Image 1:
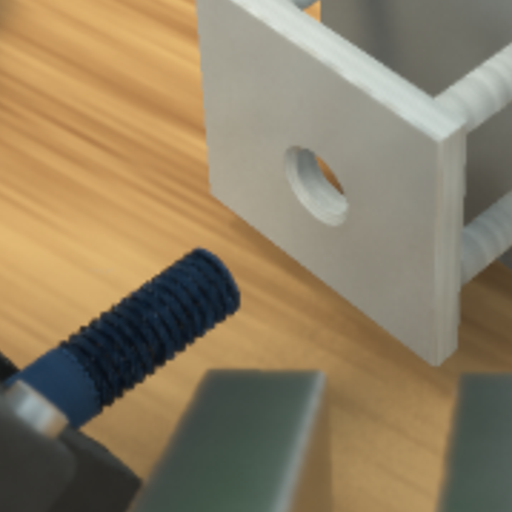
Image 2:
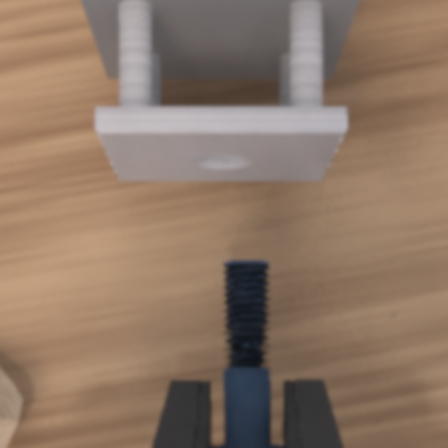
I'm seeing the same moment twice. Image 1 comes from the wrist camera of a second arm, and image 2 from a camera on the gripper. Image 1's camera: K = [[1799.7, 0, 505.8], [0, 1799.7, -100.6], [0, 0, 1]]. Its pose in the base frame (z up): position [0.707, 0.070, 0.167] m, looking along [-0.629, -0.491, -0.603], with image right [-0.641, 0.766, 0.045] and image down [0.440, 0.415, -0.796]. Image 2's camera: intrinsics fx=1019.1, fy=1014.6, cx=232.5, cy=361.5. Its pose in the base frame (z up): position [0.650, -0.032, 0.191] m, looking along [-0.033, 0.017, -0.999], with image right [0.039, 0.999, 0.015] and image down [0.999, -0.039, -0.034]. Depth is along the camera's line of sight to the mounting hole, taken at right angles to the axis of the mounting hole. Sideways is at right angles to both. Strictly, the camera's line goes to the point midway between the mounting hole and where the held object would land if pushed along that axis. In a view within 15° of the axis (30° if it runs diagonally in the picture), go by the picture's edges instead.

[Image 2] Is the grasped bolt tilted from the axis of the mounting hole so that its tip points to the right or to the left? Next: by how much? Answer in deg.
0°
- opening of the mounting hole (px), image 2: [223, 162]
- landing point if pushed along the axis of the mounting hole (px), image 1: [338, 190]

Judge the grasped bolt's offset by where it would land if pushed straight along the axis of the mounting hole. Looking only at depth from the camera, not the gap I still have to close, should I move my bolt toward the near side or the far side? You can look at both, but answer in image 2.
Toward the far side.

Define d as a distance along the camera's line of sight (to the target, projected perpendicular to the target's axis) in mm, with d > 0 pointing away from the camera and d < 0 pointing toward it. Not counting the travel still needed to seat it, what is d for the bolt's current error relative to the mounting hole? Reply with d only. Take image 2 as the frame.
-2
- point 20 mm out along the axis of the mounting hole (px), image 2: [223, 280]
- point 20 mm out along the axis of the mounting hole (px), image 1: [172, 287]
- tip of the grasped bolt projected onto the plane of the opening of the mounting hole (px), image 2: [245, 159]
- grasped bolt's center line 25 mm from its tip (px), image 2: [247, 413]

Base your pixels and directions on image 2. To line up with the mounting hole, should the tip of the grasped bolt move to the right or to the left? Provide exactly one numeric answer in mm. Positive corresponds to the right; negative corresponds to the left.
-4

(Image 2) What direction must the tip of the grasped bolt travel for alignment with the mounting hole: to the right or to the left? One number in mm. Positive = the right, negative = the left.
-4
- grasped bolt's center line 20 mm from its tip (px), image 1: [55, 395]
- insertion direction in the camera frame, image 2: [-0.01, -1.00, 0.03]
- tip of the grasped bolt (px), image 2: [246, 262]
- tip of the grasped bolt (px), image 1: [216, 278]
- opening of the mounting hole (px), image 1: [315, 185]
